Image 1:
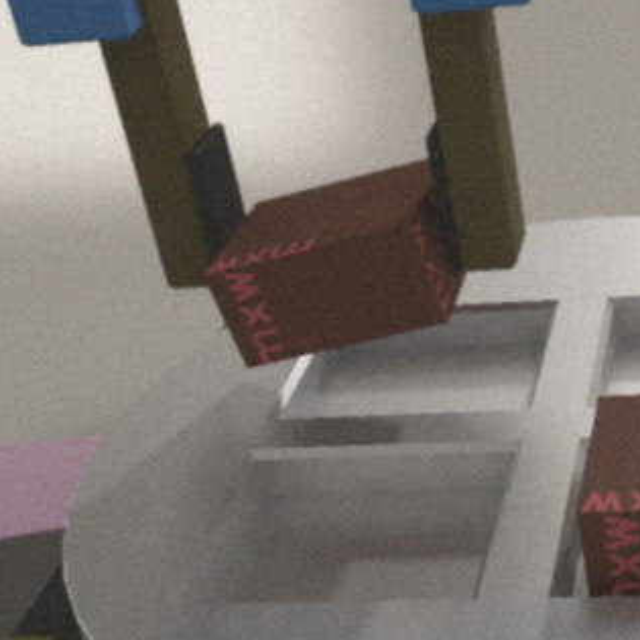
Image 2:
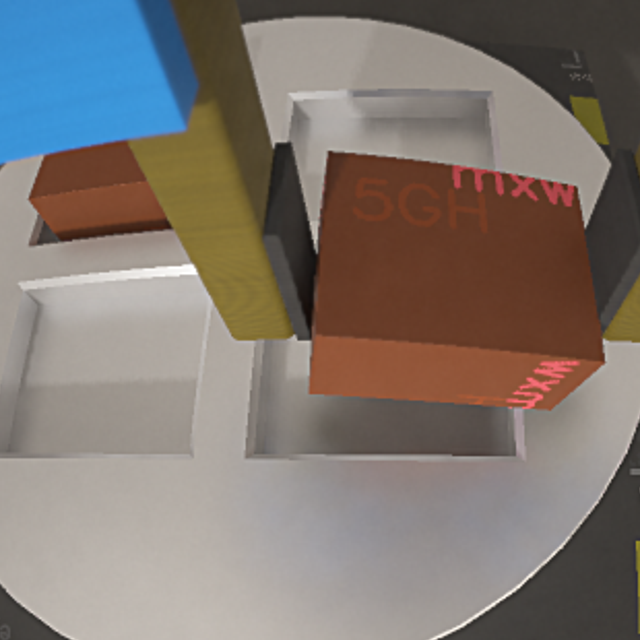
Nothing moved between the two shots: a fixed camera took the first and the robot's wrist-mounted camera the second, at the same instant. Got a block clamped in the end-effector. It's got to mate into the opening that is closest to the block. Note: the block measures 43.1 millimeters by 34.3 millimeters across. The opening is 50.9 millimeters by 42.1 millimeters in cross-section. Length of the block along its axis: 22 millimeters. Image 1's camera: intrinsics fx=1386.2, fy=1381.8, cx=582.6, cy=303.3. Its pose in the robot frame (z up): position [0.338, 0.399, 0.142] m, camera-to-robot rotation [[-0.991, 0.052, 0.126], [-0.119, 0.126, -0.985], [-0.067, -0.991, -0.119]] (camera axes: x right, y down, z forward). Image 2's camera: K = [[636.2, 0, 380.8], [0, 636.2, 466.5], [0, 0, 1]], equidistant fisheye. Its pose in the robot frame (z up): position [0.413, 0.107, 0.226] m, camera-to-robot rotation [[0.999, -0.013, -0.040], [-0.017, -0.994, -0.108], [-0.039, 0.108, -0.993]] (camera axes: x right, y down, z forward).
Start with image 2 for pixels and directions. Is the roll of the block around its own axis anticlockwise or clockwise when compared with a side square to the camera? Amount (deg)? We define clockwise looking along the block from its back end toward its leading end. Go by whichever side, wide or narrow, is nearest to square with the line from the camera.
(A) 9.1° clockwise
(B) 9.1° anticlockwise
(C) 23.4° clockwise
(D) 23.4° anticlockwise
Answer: D
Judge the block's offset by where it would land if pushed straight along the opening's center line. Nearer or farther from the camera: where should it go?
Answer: nearer
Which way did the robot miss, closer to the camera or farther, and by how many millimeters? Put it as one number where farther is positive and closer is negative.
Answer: +1.4 mm
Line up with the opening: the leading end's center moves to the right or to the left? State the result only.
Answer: left
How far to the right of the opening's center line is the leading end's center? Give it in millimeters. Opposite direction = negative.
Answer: +8.8
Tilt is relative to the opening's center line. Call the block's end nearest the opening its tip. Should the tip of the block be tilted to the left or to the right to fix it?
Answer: The tip should be tilted to the right.
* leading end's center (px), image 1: [366, 304]
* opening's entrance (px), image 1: [420, 356]
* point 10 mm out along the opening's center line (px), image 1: [412, 314]
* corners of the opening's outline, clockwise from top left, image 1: [330, 313], [552, 302], [524, 405], [274, 415]
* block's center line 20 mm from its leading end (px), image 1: [330, 220]
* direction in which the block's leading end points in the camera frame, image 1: [0.30, 0.85, 0.43]
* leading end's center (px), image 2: [432, 314]
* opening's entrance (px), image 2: [385, 351]
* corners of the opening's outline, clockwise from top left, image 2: [270, 266], [505, 266], [517, 454], [252, 452]
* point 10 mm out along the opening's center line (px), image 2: [384, 329]
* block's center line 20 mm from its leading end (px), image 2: [461, 253]
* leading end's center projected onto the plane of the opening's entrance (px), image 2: [429, 346]
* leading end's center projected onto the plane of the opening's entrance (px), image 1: [378, 361]
